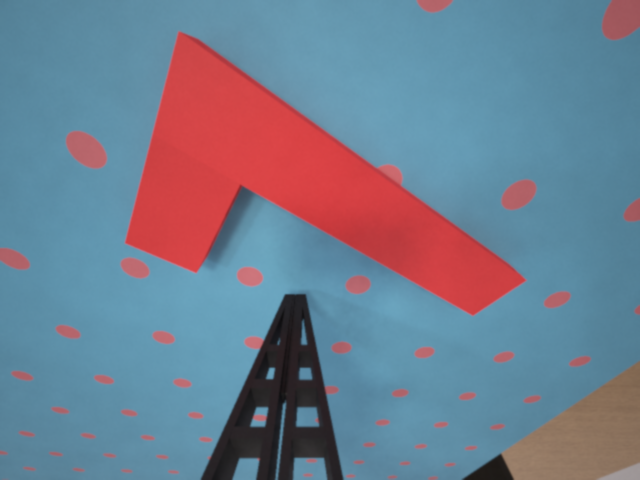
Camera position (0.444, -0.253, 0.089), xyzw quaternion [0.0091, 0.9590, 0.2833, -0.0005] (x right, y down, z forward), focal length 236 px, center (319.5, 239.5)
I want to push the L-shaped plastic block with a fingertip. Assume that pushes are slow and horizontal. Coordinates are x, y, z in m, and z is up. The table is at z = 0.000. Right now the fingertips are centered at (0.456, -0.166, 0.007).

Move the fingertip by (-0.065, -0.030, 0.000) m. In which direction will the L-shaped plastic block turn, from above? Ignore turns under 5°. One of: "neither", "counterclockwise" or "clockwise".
counterclockwise
